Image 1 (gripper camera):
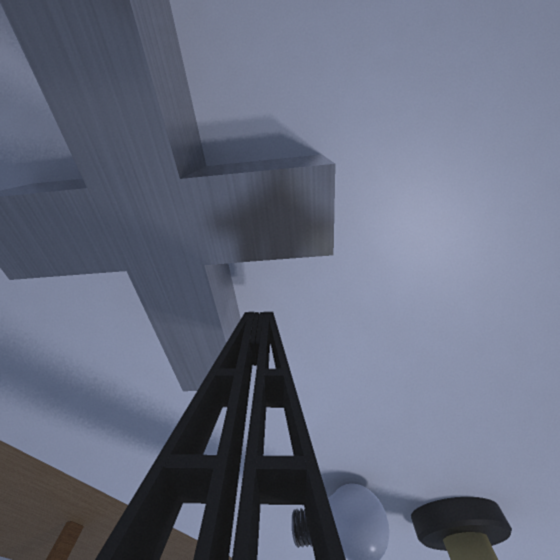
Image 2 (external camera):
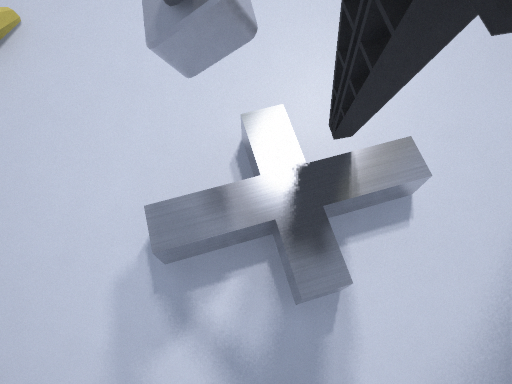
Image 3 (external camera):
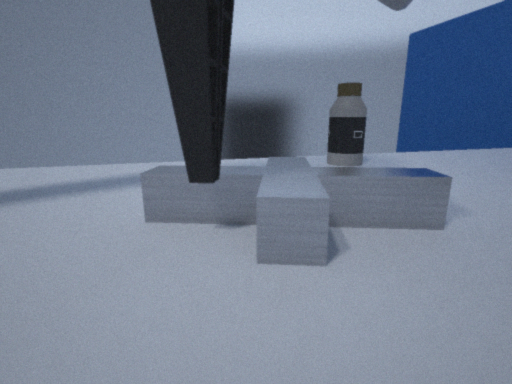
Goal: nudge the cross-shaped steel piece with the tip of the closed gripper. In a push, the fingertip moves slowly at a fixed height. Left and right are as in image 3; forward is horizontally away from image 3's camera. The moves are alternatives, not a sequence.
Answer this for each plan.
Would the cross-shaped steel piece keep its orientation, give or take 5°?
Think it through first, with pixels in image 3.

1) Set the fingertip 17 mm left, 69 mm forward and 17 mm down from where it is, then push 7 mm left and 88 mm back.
Center of mass: (288, 194)
Path: (198, 183) to (143, 227)
Looking along the push, its line passes 64 mm right of the center of mass.
Pushing on the right turns it counterclockwise.
Answer: No

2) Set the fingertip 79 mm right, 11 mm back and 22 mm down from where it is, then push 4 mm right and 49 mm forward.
Center of mass: (288, 194)
Path: (371, 231) to (348, 202)
Looking along the push, its line passes 38 mm right of the center of mass.
Pushing on the right turns it counterclockwise.
Answer: No

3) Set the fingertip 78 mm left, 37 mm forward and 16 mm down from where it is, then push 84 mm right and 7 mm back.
Center of mass: (288, 194)
Path: (89, 193) to (224, 196)
Looking along the push, its line passes 1 mm left of the center of mass.
That leaves almost no lever to turn it.
Answer: Yes

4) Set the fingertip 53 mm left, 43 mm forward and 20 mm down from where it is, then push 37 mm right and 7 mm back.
Center of mass: (288, 194)
Path: (135, 197) to (190, 200)
Looking along the push, its line passes 1 mm right of the center of mass.
That leaves almost no lever to turn it.
Answer: Yes
